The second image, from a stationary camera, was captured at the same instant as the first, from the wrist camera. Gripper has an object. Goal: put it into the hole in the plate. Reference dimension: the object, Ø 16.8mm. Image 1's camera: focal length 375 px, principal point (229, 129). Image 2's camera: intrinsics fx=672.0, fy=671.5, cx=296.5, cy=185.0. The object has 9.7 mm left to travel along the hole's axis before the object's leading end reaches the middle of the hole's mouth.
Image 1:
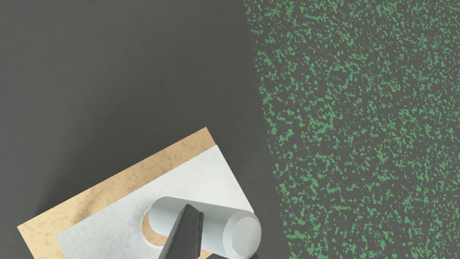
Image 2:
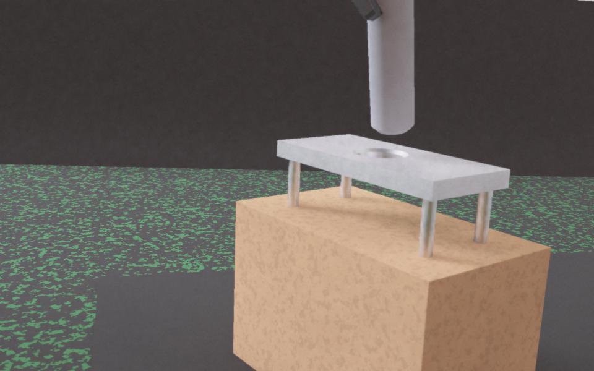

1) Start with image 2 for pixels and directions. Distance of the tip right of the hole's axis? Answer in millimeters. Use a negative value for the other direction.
4
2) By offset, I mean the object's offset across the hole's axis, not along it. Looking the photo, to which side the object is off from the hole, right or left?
Right
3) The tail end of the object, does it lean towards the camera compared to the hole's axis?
Yes
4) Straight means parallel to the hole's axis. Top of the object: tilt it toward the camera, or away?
Away
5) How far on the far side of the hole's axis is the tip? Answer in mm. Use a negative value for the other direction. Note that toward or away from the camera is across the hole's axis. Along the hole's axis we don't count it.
3
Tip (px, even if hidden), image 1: (163, 214)
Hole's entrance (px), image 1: (162, 225)
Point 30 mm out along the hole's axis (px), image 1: (180, 225)
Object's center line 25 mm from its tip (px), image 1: (192, 222)
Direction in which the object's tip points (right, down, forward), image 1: [-0.61, 0.06, 0.79]
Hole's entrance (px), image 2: (380, 153)
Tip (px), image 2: (392, 128)
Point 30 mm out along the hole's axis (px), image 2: (385, 76)
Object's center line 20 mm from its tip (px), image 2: (391, 80)
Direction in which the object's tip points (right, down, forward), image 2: [0.09, 0.88, 0.47]
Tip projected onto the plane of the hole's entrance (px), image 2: (391, 152)
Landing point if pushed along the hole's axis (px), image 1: (158, 215)
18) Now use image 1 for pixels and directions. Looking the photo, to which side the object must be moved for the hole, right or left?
Right
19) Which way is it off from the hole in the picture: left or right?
Left
